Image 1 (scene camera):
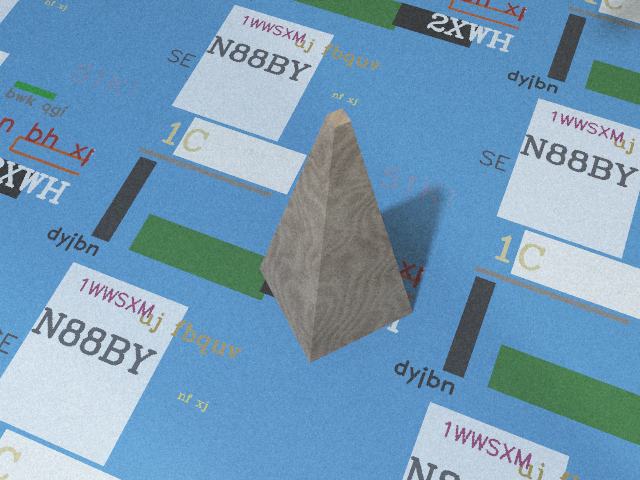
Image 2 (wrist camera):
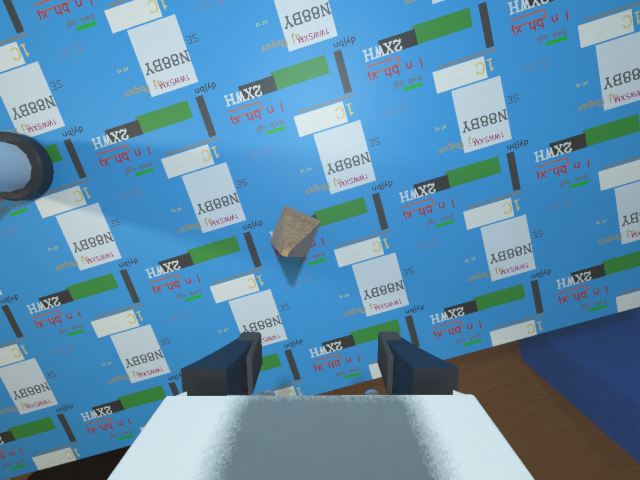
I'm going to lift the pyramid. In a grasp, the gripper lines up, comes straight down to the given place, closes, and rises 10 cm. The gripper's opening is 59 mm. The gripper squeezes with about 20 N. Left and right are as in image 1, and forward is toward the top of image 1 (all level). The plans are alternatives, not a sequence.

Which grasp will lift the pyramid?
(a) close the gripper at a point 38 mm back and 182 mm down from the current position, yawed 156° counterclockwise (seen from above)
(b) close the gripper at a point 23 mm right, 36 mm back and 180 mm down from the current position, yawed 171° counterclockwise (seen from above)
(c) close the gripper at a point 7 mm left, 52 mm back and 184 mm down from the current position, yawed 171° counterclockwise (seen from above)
(b)
